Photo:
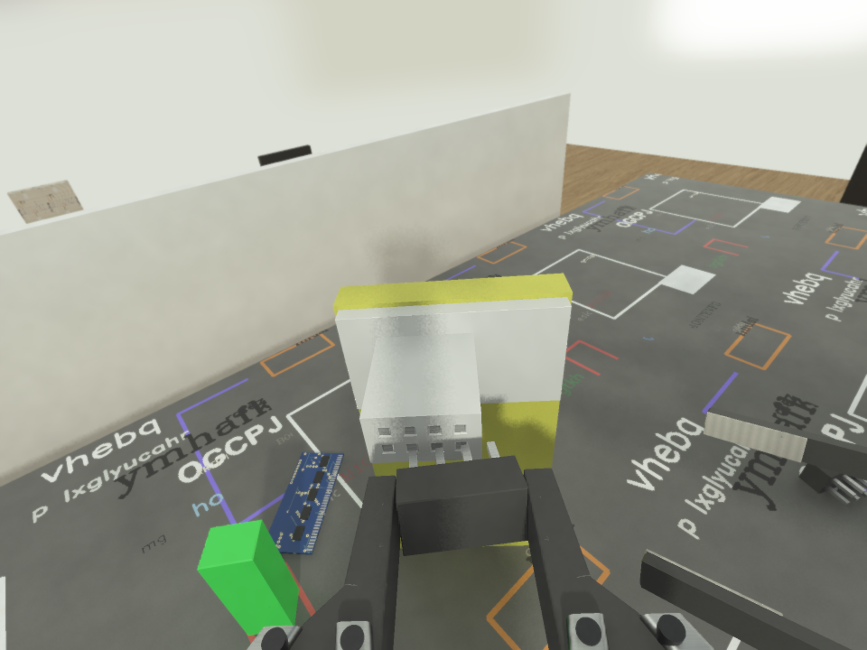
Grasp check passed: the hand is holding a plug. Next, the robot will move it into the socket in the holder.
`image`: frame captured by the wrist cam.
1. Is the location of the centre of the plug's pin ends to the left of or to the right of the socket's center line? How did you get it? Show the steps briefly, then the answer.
Leading end at (452,460), socket at (423,439)
Gap along the axis ≈ 6.1 mm
Pushed straight in, it lands at (452,444)
Its miss has a component of 29.4 px to the right
Scale that way ≈ 3.12 px/mm
Offset = 29.4 / 3.12 = 9.4 mm
Answer: Right
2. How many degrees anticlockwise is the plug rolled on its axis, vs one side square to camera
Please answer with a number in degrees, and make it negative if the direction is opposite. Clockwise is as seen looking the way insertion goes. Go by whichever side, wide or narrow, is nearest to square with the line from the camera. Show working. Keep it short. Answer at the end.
Across its leading end, its midline runs from (410,465) to (494,455)
Square to the camera, that would run from (410,468) to (494,452)
So it's rolled about 5° clockwise
Answer: -5
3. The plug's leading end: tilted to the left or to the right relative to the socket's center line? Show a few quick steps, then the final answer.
Leading end at (452,460)
20 mm back along its center line: (461,506)
If it were straight, that would be at (454,521)
The difference has a component of 6.9 px to the right
At about 3.73 px/mm, that's 6.9 / 3.73 = 1.8 mm
Its rear end leans asin(1.8 / 20) = 5° that way, so its leading end points to the left
Answer: Left
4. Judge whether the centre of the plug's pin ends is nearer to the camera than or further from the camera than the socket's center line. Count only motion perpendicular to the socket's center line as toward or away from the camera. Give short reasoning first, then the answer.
Leading end at (452,460), socket at (423,439)
Gap along the axis ≈ 6.1 mm
Pushed straight in, it lands at (452,444)
Its miss has a component of 4.5 px further from the camera
Scale that way ≈ 2.09 px/mm
Offset = 4.5 / 2.09 = 2.2 mm
Answer: Further
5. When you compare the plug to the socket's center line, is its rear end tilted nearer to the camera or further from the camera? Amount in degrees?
Nearer, 16 degrees
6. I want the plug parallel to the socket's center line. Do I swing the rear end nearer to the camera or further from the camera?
Further
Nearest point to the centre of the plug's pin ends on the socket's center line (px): (422,455)
